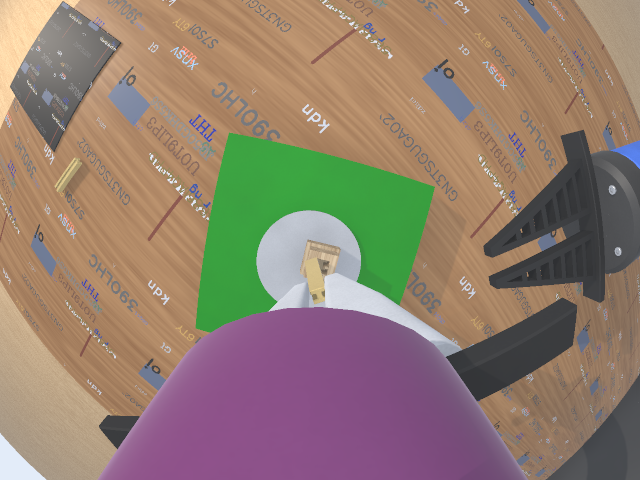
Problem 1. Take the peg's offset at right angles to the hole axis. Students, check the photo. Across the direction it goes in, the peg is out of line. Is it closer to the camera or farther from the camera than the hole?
Closer
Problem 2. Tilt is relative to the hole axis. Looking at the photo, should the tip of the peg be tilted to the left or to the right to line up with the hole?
To the right.
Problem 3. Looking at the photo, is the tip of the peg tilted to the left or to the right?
To the left.
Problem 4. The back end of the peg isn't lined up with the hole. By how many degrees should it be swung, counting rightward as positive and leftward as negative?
-2°
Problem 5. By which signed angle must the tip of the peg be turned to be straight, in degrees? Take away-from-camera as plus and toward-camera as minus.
+5°
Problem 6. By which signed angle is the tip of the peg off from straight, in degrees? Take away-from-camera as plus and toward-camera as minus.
-5°
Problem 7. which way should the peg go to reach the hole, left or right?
right
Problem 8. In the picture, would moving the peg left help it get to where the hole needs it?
No
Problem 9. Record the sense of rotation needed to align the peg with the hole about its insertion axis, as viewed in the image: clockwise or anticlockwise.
clockwise
